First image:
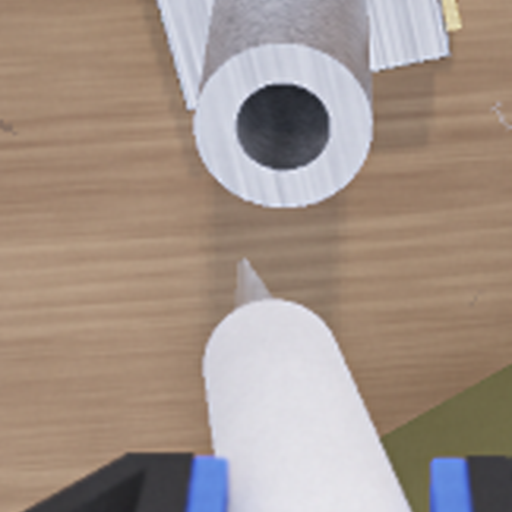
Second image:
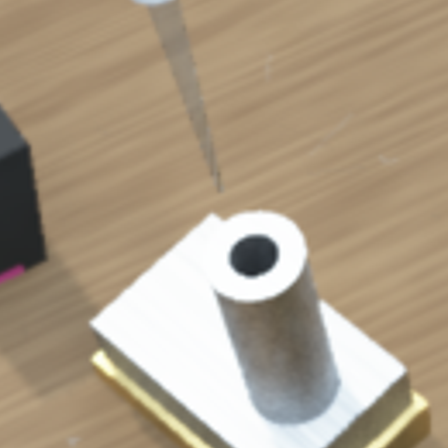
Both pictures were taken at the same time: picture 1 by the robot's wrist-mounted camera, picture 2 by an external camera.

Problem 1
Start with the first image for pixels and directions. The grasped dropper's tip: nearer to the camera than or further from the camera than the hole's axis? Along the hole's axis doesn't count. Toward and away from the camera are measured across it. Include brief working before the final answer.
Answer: The first image: tip at x=243, y=265, hole at x=283, y=127
The second image: tip at x=220, y=191, hole at x=253, y=255
Let g be the gap along the axis, d the offset away from the first image's camera, and s the offset to the right in the first image
s ≈ -3.2 mm
In the first image it looks 15.1 mm out along the axis: 0.39 g + 0.92 d + 0.02 s = 15.1
In the second image it looks 14.1 mm out along the axis: 0.55 g - 0.82 d + 0.17 s = 14.1
Solving: g = 31.4 mm, d = 3.2 mm
So: further
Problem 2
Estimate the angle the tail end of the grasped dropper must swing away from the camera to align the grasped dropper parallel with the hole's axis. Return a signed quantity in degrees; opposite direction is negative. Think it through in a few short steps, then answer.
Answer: If it were straight, the grasped dropper would be seen about 27° from end-on
It's seen about 10° from end-on
Its tail end leans 27 - 10 = 17° nearer to the camera, so its tip points further from the camera
So: +17
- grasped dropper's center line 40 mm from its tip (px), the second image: x=171, y=31
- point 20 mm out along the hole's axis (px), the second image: x=237, y=203
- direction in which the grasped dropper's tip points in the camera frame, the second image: [0.23, 0.77, 0.60]
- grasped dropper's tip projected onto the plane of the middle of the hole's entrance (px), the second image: x=246, y=273
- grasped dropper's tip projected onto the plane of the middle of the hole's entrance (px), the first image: x=254, y=149
